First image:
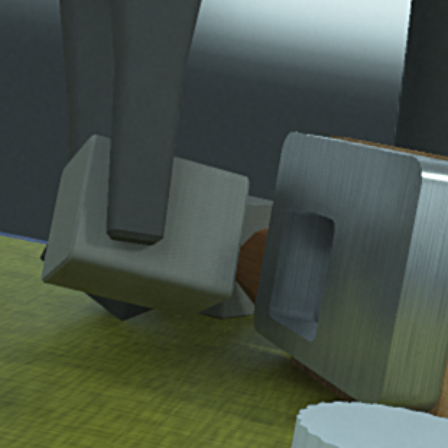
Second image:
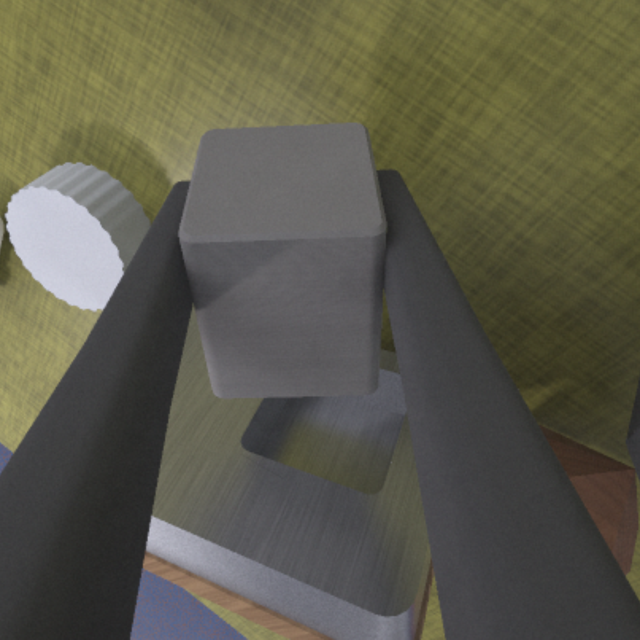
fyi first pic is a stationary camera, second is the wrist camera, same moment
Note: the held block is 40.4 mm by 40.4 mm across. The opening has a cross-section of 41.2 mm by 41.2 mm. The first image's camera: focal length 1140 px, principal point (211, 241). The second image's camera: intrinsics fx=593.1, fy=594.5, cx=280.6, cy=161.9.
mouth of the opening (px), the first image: (300, 270)
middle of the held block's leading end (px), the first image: (219, 249)
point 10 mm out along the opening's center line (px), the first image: (273, 267)
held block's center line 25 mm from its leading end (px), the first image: (147, 230)
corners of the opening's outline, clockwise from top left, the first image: (287, 203), (336, 220), (313, 344), (267, 315)
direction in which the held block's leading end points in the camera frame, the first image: [0.92, 0.24, 0.30]
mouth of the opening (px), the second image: (330, 411)
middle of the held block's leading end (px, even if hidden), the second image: (294, 330)
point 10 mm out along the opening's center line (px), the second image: (329, 386)
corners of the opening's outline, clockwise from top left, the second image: (293, 344), (416, 378), (379, 498), (236, 446)
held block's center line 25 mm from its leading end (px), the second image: (289, 263)
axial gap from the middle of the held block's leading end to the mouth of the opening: 33.1 mm
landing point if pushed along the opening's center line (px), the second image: (301, 416)
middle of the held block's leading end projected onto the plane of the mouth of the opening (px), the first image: (311, 260)

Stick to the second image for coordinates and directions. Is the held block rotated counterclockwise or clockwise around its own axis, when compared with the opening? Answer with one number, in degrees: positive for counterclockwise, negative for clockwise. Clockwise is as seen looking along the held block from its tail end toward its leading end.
+22

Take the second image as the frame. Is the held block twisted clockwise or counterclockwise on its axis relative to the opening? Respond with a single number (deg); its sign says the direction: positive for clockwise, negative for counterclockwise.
-22

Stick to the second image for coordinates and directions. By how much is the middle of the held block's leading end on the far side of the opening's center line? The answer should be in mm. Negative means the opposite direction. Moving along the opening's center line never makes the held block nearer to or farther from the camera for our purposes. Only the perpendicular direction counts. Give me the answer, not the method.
-1.5

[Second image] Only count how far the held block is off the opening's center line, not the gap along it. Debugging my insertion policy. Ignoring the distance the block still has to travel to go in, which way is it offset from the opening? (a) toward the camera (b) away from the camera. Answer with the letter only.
a

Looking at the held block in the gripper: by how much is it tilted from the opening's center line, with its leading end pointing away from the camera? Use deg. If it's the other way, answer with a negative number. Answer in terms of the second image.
+7

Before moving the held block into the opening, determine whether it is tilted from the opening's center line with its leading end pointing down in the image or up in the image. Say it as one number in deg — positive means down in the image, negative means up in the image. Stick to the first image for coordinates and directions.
+7
